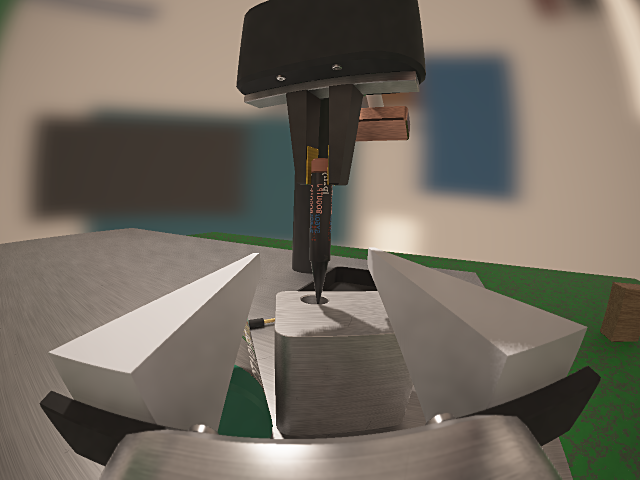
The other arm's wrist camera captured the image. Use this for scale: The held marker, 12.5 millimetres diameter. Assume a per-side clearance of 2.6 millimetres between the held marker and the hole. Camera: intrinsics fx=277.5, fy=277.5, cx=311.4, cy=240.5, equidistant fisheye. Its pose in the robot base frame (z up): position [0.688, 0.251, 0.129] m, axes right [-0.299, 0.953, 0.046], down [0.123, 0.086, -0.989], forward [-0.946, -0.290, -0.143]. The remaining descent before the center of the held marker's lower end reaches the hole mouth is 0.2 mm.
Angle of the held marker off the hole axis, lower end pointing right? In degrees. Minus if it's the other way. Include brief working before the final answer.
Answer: Lower end at (318, 303)
50 mm back along its center line: (320, 220)
If it were straight, that would be at (322, 220)
The difference has a component of 1.9 px left
At about 1.75 px/mm, that's 1.9 / 1.75 = 1.1 mm
Its rear end leans asin(1.1 / 50) = 1° that way, so its lower end points right
So: 1

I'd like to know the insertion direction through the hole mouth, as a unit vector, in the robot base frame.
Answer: [0.00, 0.00, -1.00]

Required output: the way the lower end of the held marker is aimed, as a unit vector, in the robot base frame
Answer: [0.04, 0.03, -1.00]

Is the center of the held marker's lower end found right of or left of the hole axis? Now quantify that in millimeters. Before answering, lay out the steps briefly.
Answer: Lower end at (318, 303), hole at (314, 299)
Gap along the axis ≈ 0.2 mm
Pushed straight in, it lands at (318, 304)
Its miss has a component of 3.6 px right
Scale that way ≈ 1.62 px/mm
Offset = 3.6 / 1.62 = 2.2 mm
So: Right, 2.2 mm

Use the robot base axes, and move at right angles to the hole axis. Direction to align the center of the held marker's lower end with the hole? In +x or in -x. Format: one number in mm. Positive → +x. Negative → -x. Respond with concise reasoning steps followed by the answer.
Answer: Move right ≈ -2.2 mm, along [-0.27, 0.96, 0.00]
Move away from the camera ≈ 8.4 mm, along [-0.96, -0.27, 0.00]
x: -2.2 × -0.27 + 8.4 × -0.96 = -7.5 mm
So: -7.5

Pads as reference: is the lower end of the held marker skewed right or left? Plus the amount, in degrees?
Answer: Right, 2°

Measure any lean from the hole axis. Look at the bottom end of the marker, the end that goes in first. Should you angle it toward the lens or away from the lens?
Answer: away

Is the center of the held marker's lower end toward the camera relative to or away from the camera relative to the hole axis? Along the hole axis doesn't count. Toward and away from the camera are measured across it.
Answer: Toward

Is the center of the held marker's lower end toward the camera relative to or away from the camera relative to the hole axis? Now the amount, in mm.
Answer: Toward, 8.4 mm

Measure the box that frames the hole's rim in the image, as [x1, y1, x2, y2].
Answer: [300, 294, 328, 304]

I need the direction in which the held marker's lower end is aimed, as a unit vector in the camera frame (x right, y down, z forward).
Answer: [-0.03, 1.00, 0.09]

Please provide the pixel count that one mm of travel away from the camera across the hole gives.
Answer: 0.5
